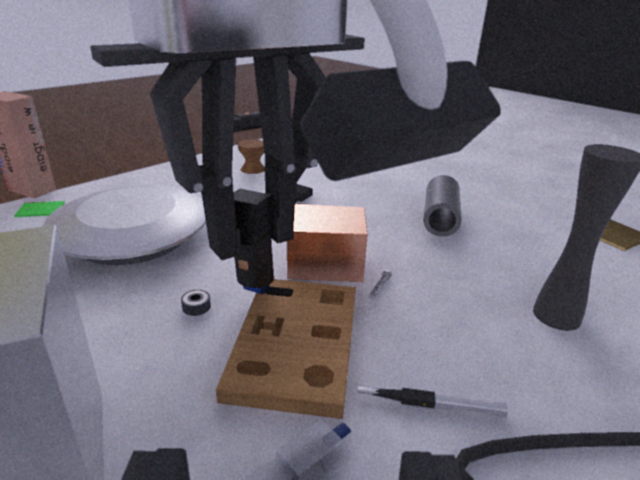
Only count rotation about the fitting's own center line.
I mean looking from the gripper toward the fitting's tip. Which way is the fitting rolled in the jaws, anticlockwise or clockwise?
anticlockwise
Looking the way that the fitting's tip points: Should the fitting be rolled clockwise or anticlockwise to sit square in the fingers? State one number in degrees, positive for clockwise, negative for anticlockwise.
29
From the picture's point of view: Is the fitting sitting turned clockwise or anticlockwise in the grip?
anticlockwise
